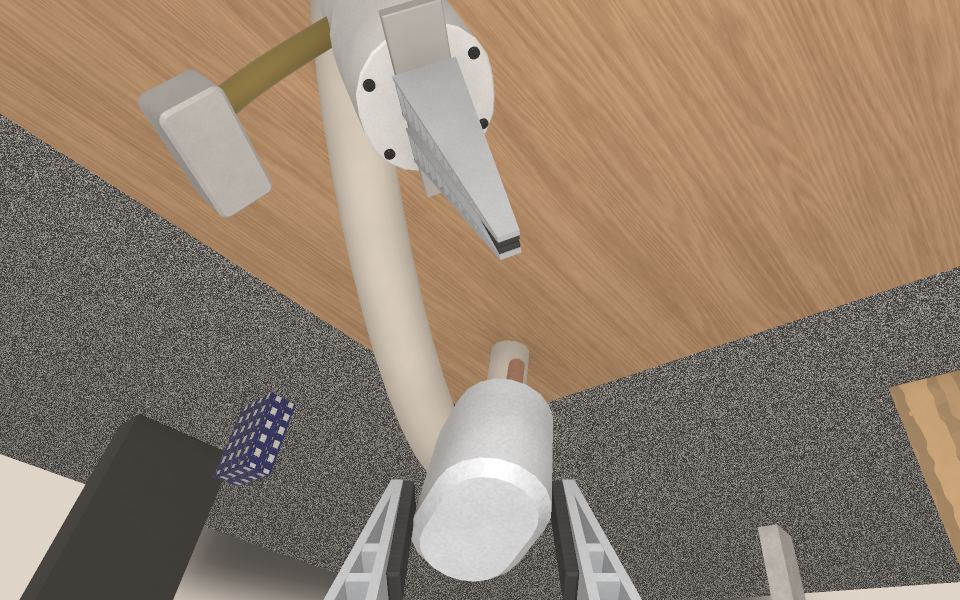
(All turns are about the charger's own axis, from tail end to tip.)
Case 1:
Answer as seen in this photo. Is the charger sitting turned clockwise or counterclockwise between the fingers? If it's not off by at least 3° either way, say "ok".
Clockwise
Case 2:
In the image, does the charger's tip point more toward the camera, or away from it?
Away
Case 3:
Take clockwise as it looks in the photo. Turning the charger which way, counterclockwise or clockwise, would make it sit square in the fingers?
Counterclockwise
